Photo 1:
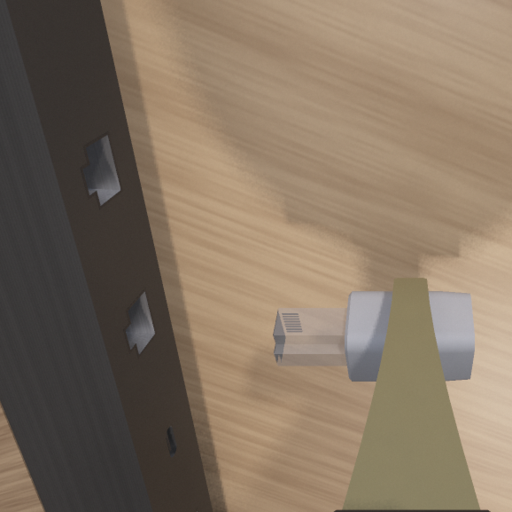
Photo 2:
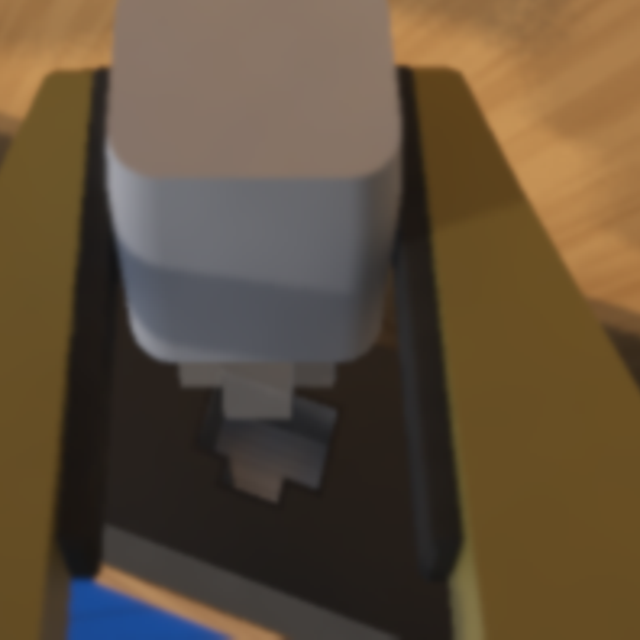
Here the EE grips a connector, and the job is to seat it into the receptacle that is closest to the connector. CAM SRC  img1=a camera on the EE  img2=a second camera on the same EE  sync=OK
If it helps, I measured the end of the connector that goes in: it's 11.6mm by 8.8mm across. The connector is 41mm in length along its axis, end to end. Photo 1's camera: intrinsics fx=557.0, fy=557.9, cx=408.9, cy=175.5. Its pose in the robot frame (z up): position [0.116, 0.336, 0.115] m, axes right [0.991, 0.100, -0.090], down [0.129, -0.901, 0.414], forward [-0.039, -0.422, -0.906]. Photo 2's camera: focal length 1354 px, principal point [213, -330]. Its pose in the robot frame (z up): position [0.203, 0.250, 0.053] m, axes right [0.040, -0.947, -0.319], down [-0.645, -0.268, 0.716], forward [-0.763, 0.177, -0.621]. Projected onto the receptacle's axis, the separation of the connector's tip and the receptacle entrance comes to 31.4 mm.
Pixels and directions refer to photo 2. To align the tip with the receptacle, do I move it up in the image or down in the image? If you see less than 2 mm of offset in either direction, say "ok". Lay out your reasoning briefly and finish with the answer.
Tip at [256, 342], receptacle at [267, 427]
Gap along the axis ≈ 31.4 mm
Pushed straight in, it lands at [266, 441]
Its miss has a component of 14.1 px down in the image
Scale that way ≈ 11.7 px/mm
Offset = 14.1 / 11.7 = 1.2 mm
=> ok
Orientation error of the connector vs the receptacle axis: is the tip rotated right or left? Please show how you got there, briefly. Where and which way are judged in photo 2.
Tip at [256, 342]
30 mm back along its center line: [253, 157]
If it were straight, that would be at [241, 197]
The difference has a component of 13.1 px right
At about 16.0 px/mm, that's 13.1 / 16.0 = 0.8 mm
Its back end leans asin(0.8 / 30) = 2° that way, so its tip points left
=> left
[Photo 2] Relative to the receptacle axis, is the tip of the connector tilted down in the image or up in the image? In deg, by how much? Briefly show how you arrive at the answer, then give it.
Tip at [256, 342]
30 mm back along its center line: [253, 157]
If it were straight, that would be at [241, 197]
The difference has a component of 40.7 px up in the image
At about 15.9 px/mm, that's 40.7 / 15.9 = 2.6 mm
Its back end leans asin(2.6 / 30) = 5° that way, so its tip points down in the image
=> down, 5 degrees
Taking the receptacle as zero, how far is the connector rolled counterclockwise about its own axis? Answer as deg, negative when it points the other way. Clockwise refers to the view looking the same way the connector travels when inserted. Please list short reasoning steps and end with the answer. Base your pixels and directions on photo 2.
Across its tip, its midline runs from [182, 343] to [330, 342]
Matched to the receptacle, that would run from [186, 319] to [328, 367]
So it's rolled about 18° counterclockwise
=> 18
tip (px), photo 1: [279, 336]
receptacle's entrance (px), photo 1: [141, 322]
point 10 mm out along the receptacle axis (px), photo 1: [185, 325]
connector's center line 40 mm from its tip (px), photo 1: [465, 336]
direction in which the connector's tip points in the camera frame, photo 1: [-1.00, 0.00, 0.00]
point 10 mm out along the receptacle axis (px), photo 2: [264, 399]
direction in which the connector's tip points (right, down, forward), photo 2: [0.03, 0.73, 0.68]
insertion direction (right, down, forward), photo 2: [0.05, 0.67, 0.74]
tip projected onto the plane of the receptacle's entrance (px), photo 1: [139, 327]
